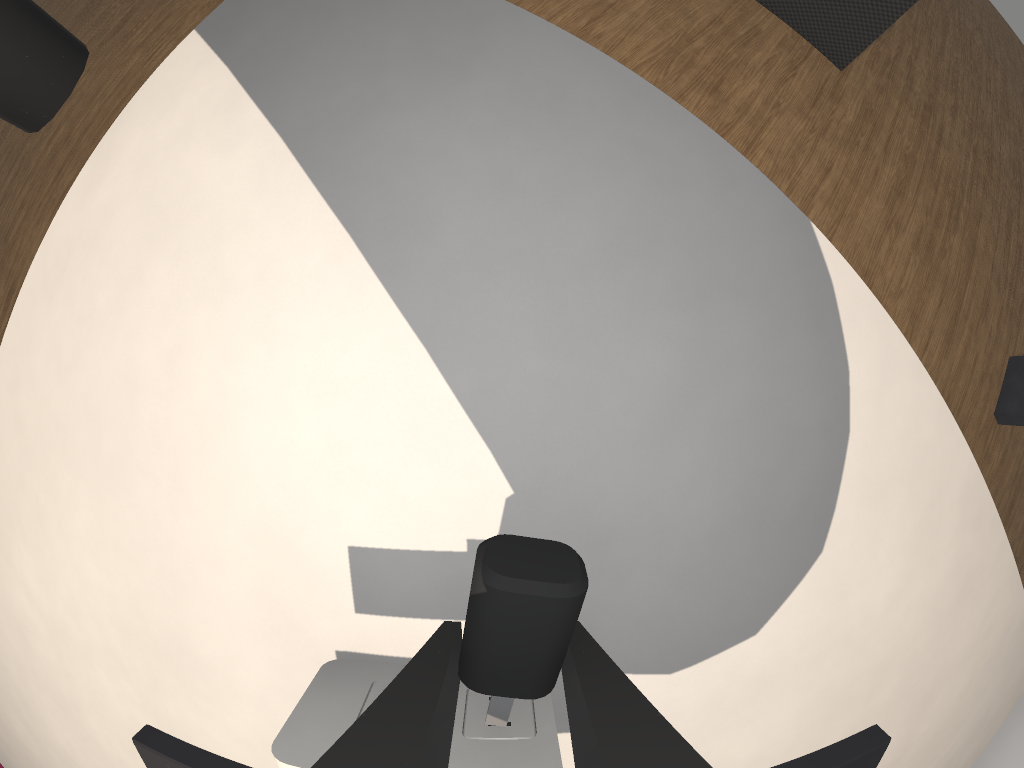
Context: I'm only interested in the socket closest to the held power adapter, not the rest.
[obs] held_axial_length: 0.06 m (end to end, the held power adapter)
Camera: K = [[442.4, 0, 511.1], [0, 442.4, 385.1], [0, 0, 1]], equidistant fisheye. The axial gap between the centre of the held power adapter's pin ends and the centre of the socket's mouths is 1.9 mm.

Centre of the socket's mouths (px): (499, 711)
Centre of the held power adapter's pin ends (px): (496, 708)
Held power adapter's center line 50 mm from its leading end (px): (526, 589)
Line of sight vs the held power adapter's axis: 37.9 deg
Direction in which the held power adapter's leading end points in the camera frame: [-0.17, 0.97, 0.18]
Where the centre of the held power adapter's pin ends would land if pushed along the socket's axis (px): (496, 713)
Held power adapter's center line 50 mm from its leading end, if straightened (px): (493, 569)
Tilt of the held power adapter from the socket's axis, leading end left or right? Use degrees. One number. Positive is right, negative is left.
-9.1
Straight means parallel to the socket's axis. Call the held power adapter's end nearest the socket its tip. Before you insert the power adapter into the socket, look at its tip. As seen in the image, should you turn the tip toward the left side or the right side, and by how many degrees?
The right side, 9.1 degrees
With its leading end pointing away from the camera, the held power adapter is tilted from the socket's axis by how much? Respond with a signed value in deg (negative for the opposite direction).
11.3
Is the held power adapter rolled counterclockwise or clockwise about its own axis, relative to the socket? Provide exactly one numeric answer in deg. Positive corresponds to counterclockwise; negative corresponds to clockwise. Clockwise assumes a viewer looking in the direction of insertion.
-1.3
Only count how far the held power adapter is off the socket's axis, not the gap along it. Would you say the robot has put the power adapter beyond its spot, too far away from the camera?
No
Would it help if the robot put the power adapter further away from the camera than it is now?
Yes
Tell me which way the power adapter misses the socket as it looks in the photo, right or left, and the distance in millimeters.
Left, 1 millimeter
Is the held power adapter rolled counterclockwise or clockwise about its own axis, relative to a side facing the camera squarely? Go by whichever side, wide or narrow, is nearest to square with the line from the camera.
Counterclockwise
